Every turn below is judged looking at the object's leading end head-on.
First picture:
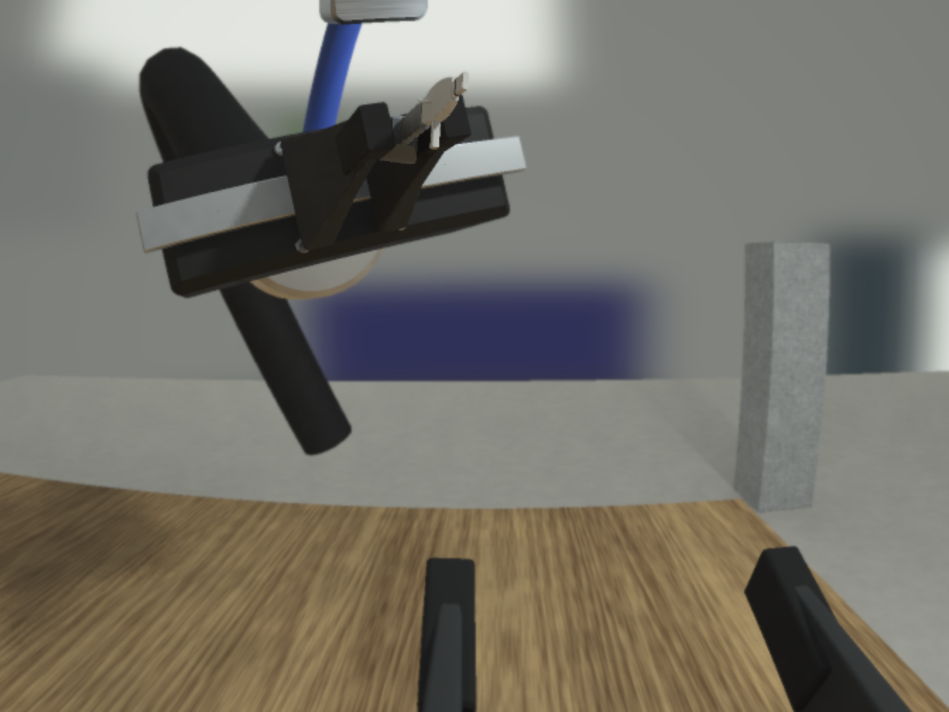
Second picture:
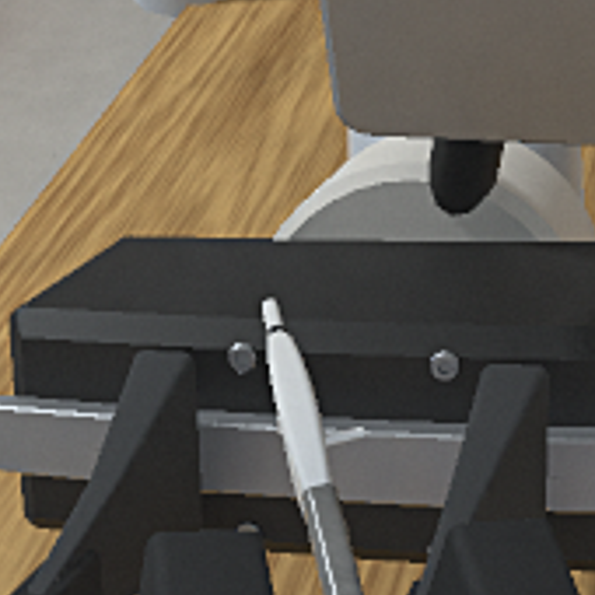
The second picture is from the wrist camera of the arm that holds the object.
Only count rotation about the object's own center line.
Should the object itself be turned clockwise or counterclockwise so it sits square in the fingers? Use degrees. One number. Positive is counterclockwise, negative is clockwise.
17
